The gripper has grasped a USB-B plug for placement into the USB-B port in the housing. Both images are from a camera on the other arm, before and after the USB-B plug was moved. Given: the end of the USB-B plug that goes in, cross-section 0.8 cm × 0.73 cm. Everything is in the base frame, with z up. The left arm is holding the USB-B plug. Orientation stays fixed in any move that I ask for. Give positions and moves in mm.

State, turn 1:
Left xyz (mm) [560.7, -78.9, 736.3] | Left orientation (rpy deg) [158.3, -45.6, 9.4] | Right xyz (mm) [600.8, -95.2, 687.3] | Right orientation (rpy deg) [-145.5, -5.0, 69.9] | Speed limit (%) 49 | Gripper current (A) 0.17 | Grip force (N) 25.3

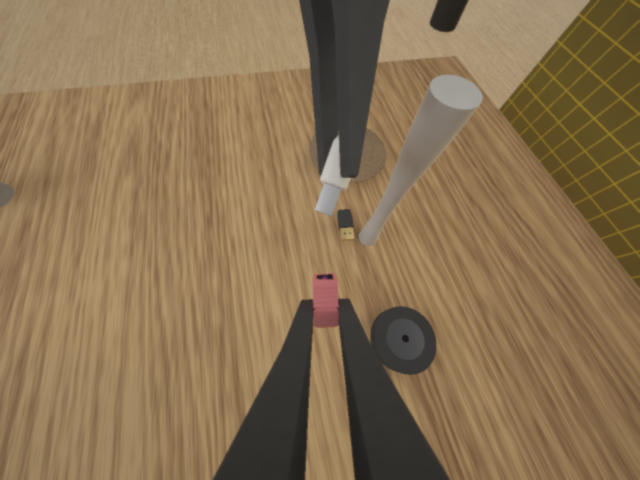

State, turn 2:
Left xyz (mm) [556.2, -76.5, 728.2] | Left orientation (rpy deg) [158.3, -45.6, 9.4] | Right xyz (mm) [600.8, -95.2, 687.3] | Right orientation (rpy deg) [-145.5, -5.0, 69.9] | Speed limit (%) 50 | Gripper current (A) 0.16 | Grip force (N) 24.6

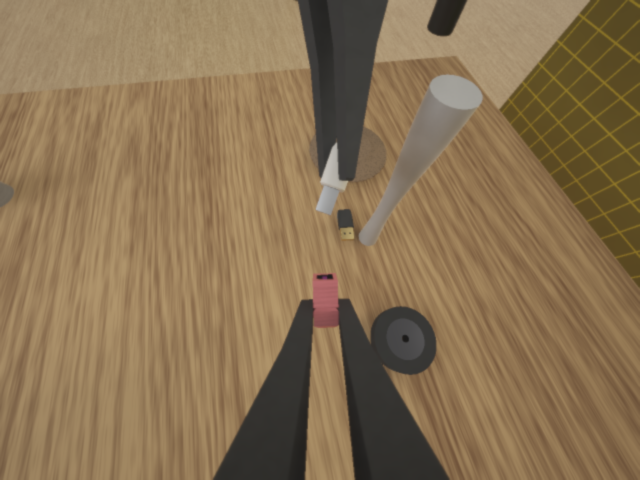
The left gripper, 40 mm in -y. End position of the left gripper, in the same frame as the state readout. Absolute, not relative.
[556.2, -116.5, 728.2]
